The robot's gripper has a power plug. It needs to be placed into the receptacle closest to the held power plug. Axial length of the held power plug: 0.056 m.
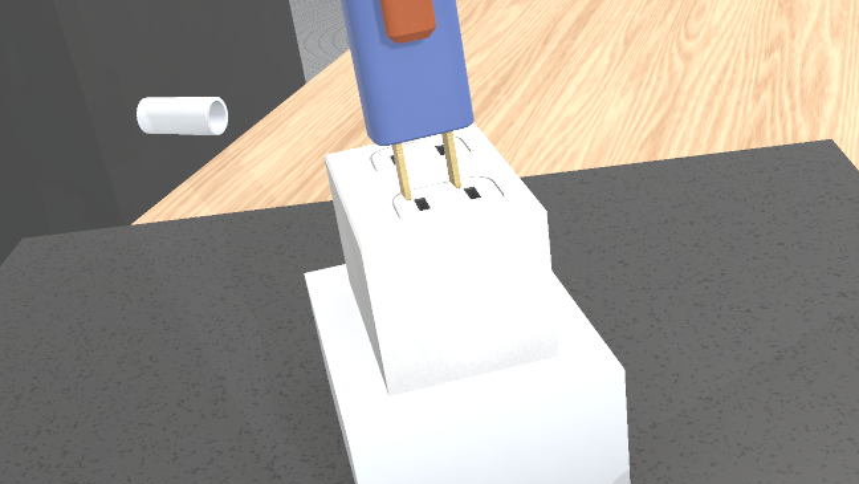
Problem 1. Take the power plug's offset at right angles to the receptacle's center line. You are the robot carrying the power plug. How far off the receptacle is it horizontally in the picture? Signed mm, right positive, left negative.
-4 mm

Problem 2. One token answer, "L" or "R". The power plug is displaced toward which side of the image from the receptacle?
L

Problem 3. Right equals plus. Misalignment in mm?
-4 mm

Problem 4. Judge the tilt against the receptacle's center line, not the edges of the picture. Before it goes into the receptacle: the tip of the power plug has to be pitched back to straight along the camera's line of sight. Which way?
Away from the lens

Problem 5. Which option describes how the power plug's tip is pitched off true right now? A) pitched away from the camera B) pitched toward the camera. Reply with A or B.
B

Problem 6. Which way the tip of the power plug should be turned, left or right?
It should be turned to the left.

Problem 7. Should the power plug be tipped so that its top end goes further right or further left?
right

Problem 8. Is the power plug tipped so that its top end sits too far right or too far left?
left

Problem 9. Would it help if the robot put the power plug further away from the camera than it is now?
No

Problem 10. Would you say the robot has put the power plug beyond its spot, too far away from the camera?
Yes

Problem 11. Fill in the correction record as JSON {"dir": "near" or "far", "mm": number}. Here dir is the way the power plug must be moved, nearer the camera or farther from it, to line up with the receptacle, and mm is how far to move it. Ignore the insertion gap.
{"dir": "near", "mm": 5}
